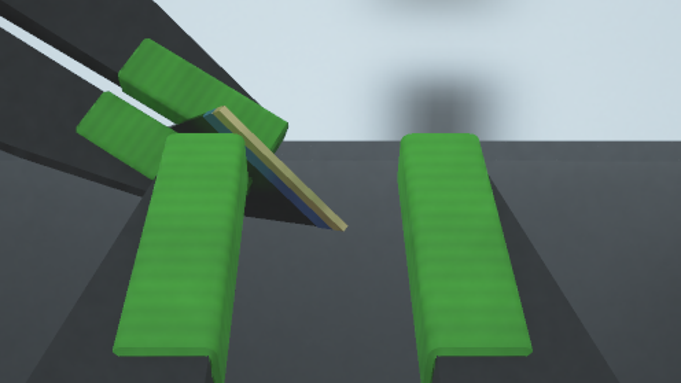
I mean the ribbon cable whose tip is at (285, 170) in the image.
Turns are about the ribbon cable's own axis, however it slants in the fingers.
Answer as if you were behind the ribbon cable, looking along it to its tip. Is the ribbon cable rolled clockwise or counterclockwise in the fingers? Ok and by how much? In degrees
7 degrees counterclockwise
